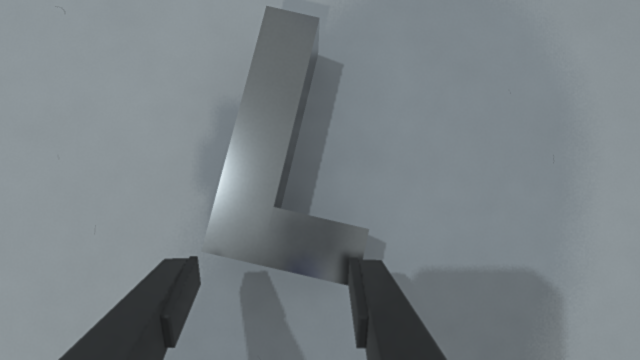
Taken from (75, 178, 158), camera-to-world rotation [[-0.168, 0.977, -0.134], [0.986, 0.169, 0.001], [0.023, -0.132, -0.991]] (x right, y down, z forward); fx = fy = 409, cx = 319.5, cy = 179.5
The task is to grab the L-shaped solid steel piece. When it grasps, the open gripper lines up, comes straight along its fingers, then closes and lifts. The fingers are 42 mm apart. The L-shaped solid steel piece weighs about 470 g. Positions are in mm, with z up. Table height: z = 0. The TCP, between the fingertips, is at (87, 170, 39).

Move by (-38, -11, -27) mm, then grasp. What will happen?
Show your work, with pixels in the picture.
Open fingertips: (210, 152) and (327, 153)
Their height above the table: 12 mm
Way in: clear.
The fingers overlap it by 22 mm from their tips.
Width at the pads: 21 mm
Once gripped, the pads press on it head-on.
Weight: about 470 g
Center of mass: (279, 167)
The pads can hold that.
Answer: It's held firmly, and lifts cleanly.
